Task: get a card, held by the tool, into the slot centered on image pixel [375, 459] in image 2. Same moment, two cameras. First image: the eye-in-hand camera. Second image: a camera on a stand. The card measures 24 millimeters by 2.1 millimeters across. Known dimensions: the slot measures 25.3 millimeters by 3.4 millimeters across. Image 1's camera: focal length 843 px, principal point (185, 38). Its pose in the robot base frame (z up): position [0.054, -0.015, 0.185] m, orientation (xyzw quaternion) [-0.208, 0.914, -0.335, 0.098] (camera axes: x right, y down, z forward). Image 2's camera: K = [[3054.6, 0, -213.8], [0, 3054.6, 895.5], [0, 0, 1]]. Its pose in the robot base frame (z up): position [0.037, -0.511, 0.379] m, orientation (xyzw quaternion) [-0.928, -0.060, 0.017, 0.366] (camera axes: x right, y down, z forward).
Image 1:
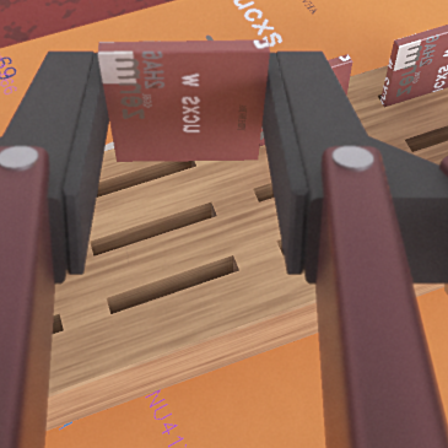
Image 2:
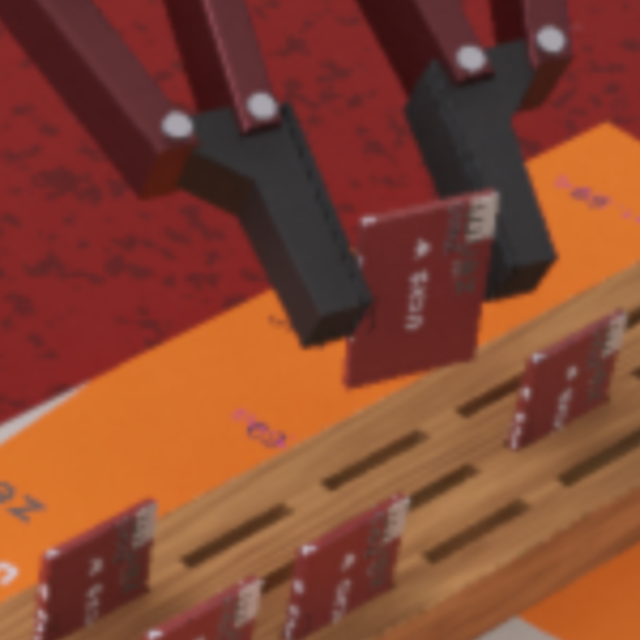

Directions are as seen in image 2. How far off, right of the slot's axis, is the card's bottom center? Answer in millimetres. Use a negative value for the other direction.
2.7
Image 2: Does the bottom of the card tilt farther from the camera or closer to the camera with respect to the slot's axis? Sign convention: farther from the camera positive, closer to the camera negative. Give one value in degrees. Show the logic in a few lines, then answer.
If it were straight, the card would be seen about 54° from end-on
It's seen about 57° from end-on
Its top leans 57 - 54 = 3° farther from the camera, so its bottom points closer to the camera
Final answer: -3
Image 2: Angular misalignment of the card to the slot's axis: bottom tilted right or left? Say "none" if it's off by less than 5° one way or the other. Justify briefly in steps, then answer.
Bottom at (408, 372)
30 mm back along its center line: (427, 216)
If it were straight, that would be at (438, 223)
The difference has a component of 11.4 px left
At about 6.25 px/mm, that's 11.4 / 6.25 = 1.8 mm
Its top leans asin(1.8 / 30) = 3° that way, so its bottom points right
Final answer: none
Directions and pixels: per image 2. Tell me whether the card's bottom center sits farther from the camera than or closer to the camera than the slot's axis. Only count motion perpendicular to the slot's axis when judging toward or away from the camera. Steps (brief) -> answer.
Image 2: bottom at (408, 372), slot at (375, 459)
Image 1: bottom at (187, 156), slot at (173, 284)
Let g be the gap along the axis, d the offset away from image 2's camera, and s the offset to the right in image 2
s ≈ 2.7 mm
In image 2 it looks 15.2 mm out along the axis: 0.79 g + 0.61 d = 15.2
In image 1 it looks 20.5 mm out along the axis: 0.42 g - 0.69 d + 0.59 s = 20.5
Solving: g = 27.5 mm, d = -10.7 mm
Final answer: Closer
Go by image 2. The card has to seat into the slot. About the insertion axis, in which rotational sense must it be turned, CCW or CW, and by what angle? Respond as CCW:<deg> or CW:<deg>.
CCW:19
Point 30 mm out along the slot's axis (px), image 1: (163, 203)
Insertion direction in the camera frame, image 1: [0.04, 0.65, 0.76]
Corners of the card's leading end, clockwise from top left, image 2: (341, 384), (469, 354), (475, 360), (347, 391)
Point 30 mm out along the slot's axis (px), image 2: (402, 321)
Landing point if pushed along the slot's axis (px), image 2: (383, 499)
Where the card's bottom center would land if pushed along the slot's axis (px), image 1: (192, 233)
